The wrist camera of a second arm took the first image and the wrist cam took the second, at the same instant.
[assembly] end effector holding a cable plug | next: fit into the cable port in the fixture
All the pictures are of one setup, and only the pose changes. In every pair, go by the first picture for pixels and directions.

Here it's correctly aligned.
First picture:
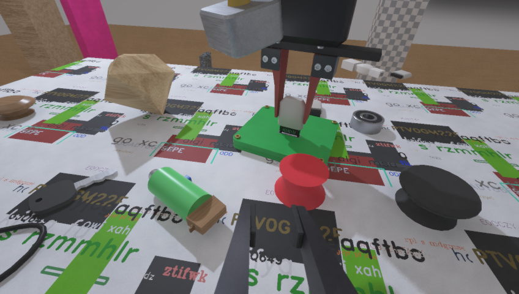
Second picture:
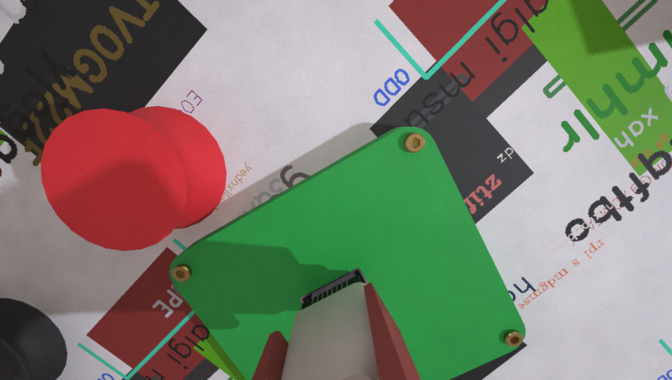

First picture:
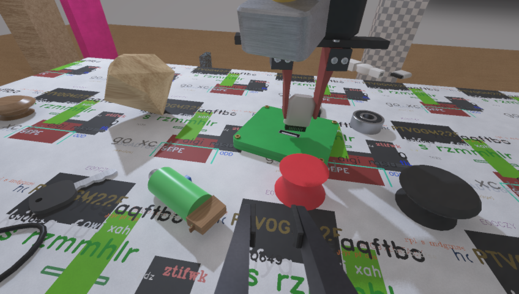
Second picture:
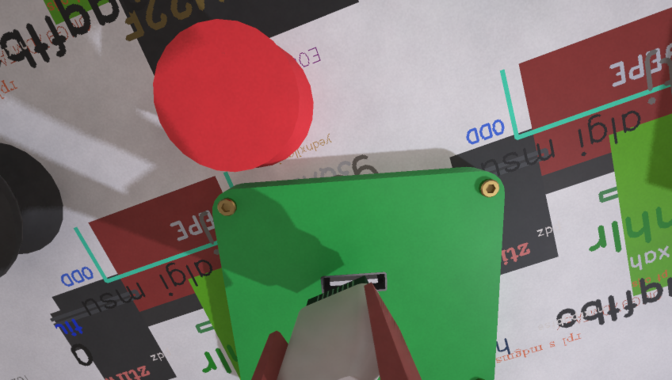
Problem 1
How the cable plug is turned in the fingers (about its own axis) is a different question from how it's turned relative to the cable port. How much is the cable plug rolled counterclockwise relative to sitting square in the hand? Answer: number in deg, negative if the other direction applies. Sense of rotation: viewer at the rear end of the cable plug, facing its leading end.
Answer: -2

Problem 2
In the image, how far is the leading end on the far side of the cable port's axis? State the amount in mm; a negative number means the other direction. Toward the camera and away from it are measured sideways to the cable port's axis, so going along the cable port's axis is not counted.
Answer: -1.5

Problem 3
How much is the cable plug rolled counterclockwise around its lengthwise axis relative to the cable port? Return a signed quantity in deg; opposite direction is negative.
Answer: 24

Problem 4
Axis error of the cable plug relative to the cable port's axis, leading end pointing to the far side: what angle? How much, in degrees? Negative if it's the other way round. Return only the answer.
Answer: 1
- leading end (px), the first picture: (294, 129)
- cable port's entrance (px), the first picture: (289, 133)

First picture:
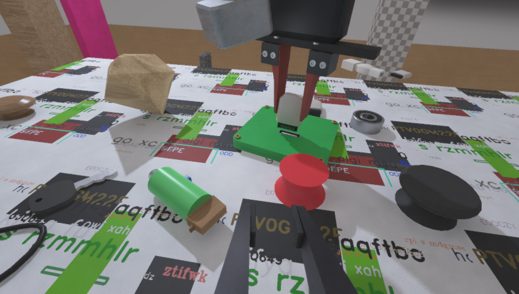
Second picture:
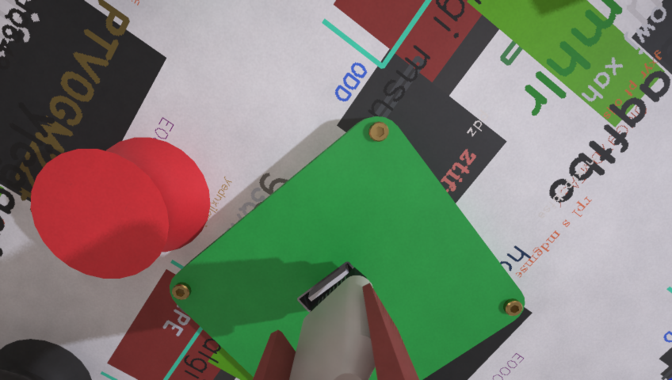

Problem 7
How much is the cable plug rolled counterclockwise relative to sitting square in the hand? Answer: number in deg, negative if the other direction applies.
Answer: 18

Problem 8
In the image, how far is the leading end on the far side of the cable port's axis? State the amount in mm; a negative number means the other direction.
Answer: 2.0

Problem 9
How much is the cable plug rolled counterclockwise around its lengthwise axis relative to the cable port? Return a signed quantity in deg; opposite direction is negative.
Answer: 8

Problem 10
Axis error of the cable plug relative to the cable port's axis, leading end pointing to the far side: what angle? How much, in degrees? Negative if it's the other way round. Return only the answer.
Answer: 1
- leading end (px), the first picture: (287, 128)
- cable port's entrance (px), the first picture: (289, 133)

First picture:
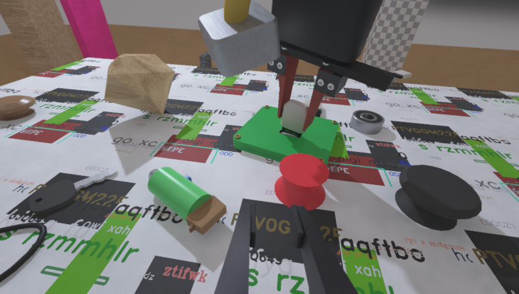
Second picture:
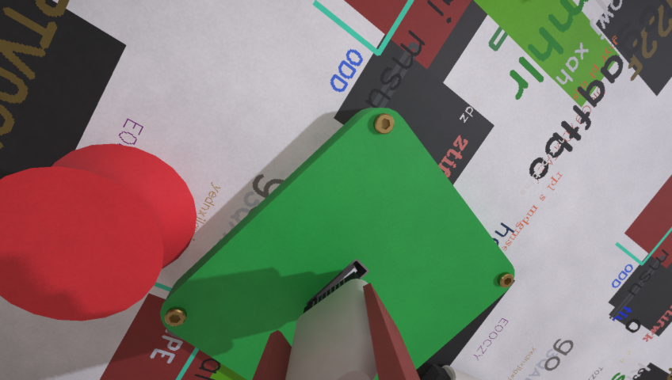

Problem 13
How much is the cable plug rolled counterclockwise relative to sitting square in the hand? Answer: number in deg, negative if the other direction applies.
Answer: 9

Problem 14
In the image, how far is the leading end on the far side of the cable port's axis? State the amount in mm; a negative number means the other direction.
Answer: -0.5

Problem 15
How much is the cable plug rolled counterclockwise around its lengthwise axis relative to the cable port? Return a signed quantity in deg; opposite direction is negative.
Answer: -3

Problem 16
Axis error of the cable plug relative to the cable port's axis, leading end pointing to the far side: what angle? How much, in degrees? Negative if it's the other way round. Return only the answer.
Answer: 11
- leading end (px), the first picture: (291, 132)
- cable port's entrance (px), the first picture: (289, 133)

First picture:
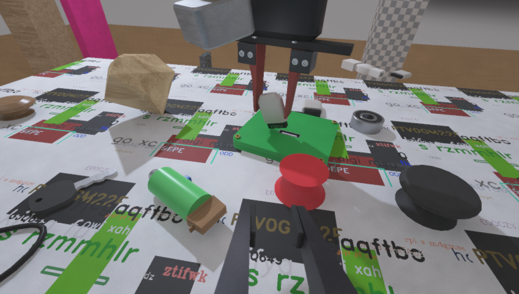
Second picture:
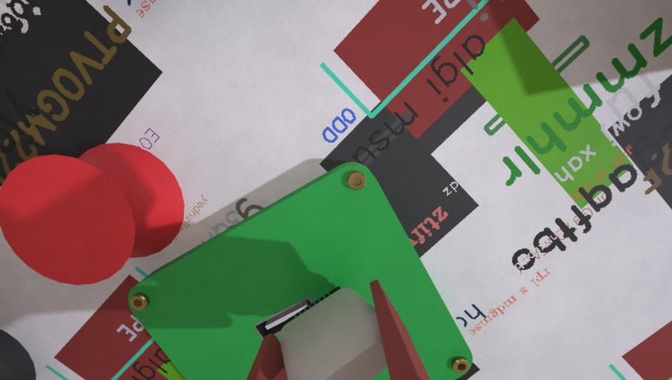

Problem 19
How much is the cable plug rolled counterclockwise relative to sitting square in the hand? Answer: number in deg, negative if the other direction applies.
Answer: -3

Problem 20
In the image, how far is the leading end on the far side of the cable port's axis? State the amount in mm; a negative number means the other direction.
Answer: 2.7

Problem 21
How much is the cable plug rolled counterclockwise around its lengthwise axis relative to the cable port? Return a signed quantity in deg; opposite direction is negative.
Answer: -3

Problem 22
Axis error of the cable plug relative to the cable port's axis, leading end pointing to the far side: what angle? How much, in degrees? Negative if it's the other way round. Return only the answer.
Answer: -3
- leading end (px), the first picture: (278, 127)
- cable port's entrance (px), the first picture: (289, 133)
